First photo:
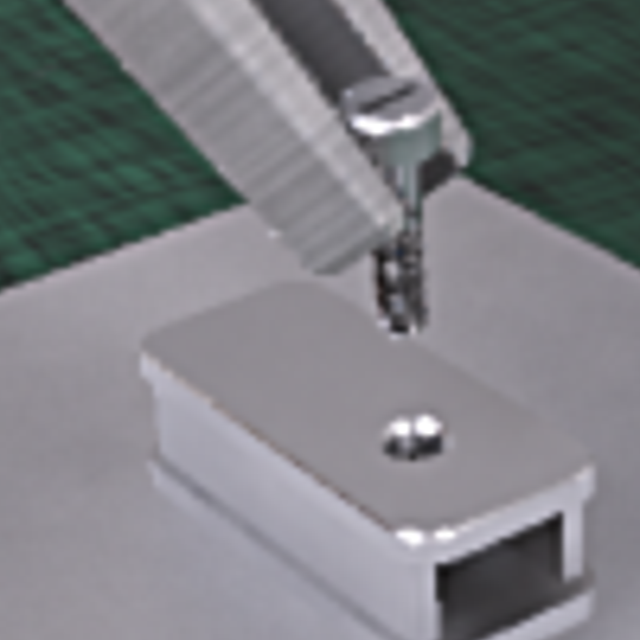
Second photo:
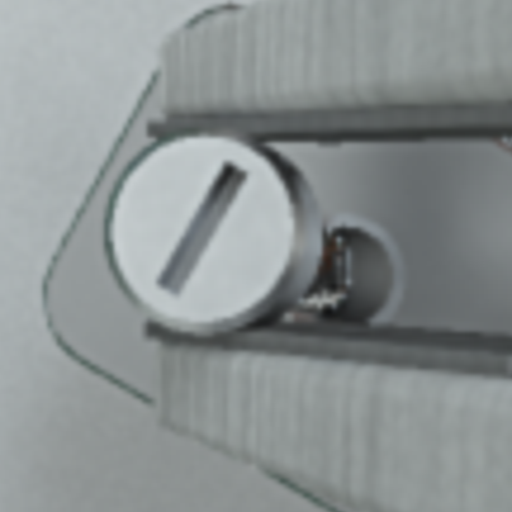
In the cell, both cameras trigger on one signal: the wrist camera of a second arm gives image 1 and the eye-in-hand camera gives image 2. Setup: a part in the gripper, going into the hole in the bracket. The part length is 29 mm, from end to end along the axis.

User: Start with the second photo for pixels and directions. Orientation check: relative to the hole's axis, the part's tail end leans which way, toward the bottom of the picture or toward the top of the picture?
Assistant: Up
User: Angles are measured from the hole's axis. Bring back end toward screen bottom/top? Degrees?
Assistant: Toward screen bottom, 5°
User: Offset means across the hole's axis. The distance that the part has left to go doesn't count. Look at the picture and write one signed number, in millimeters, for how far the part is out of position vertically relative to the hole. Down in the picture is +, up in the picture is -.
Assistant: -0.9 mm
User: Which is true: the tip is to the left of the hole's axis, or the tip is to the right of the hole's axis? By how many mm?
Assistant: 0.4 mm right
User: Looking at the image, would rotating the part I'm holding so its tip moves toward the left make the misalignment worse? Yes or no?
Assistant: No
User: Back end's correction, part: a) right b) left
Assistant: a
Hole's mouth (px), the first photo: (414, 439)
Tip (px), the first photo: (402, 322)
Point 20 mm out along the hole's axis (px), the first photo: (407, 290)
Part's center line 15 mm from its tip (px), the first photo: (395, 211)
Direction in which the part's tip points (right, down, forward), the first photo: [0.10, 0.78, 0.61]
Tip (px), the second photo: (308, 269)
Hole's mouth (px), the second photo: (341, 277)
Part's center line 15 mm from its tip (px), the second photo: (258, 250)
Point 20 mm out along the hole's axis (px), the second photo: (292, 283)
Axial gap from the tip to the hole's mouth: 16.3 mm
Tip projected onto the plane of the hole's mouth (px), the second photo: (347, 265)
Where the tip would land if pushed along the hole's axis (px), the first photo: (408, 442)
